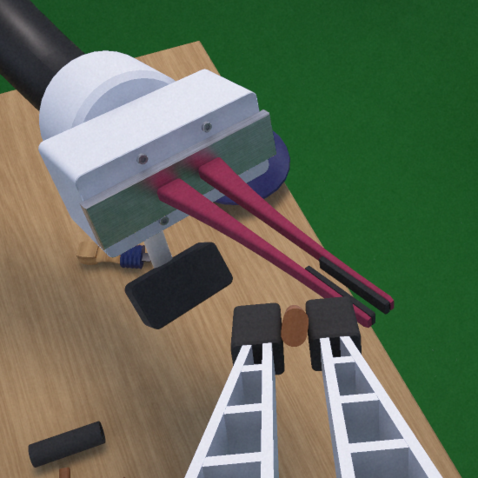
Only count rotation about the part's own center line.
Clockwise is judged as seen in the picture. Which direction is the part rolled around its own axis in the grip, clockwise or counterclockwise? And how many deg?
12° clockwise
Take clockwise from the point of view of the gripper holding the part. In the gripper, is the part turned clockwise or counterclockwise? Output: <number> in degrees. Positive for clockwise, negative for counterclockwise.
12
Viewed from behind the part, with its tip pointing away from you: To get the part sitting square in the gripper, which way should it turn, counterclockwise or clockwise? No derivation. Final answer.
Counterclockwise
